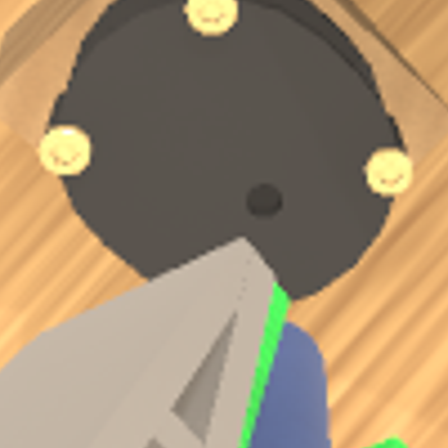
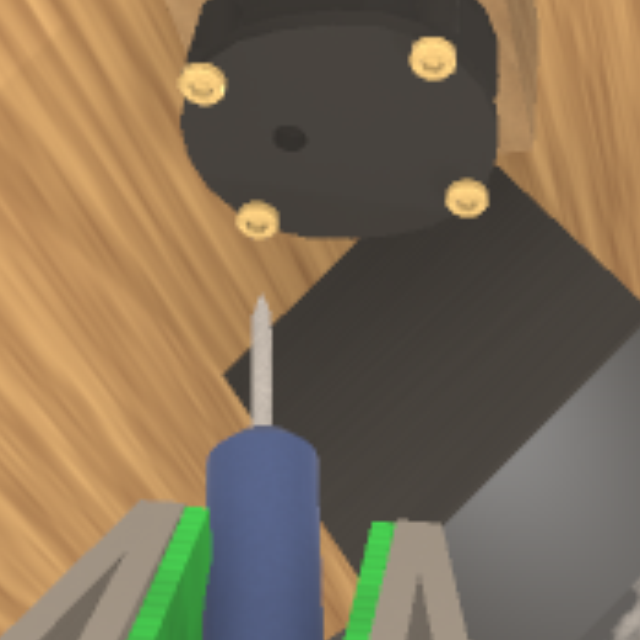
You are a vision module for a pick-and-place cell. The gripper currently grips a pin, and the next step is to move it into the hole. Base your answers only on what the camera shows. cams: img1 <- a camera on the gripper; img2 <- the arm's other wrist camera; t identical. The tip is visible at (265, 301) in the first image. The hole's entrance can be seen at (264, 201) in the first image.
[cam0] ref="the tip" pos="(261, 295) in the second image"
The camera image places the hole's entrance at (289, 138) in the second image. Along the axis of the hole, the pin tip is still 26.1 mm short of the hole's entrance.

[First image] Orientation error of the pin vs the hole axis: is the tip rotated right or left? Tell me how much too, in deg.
2° right
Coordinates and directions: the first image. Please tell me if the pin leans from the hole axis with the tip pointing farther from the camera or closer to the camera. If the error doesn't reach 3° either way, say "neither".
Farther
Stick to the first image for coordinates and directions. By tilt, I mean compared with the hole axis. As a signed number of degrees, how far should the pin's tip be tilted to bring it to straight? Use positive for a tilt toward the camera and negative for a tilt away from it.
+8°
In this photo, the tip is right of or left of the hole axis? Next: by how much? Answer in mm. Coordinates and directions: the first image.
0.6 mm left
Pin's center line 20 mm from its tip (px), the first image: (262, 373)
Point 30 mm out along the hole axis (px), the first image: (273, 319)
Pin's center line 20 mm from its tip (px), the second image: (262, 453)
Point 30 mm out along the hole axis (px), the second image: (253, 325)
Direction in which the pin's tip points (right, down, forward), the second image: [-0.17, -0.75, 0.64]
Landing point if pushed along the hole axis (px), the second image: (292, 135)
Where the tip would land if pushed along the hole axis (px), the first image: (258, 200)
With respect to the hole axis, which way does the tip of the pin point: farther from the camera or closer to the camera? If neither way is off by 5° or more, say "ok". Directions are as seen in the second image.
ok
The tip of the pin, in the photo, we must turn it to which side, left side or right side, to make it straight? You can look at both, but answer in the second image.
right
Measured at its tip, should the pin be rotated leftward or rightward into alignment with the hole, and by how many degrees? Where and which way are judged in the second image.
Rightward, 8°
